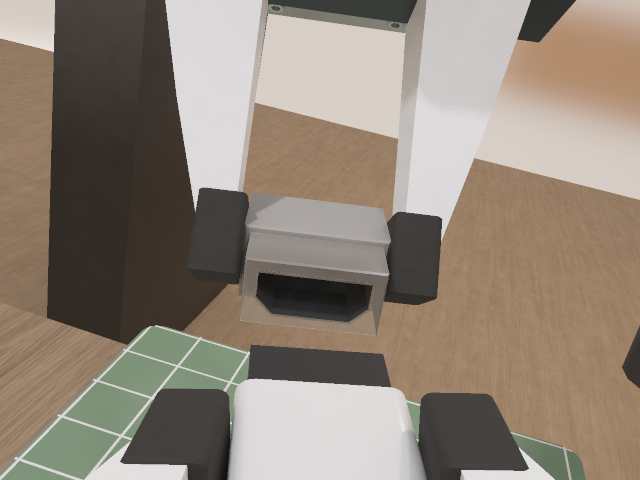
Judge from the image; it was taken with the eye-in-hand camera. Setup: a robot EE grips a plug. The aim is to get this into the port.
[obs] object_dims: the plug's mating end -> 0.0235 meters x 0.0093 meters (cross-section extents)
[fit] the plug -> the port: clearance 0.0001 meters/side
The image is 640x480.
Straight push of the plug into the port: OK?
Not yet. Tilt the plug's back end 3.1 degrees left, pivoting on its tip. Shift the plug 1.5 mm to the near side. Then slide it straight in.

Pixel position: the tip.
[314, 369]

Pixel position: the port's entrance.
[313, 298]

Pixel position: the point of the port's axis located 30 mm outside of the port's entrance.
[312, 391]

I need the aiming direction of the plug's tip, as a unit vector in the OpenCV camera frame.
[-0.06, -0.44, 0.89]

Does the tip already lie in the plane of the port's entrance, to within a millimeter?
no

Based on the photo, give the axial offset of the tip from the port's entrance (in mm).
22.2 mm

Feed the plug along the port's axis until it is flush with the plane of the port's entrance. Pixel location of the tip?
[314, 304]

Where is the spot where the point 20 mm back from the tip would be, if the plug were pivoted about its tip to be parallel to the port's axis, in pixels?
[314, 451]

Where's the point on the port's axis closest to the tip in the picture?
[312, 362]

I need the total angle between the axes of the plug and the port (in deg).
3.2 degrees
